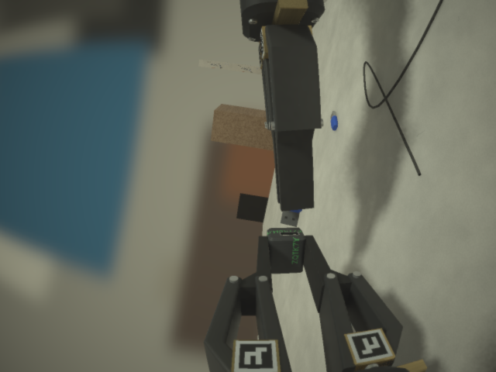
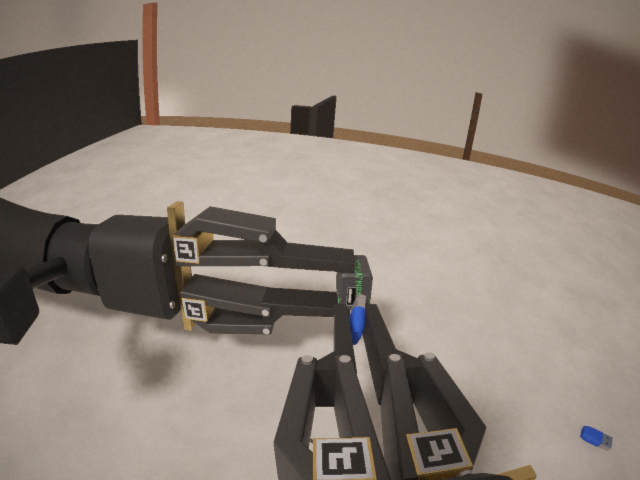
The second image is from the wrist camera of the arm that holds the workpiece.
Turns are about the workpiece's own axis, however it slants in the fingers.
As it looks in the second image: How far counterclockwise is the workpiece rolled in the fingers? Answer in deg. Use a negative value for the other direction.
-17

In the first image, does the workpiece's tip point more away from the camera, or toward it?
Away
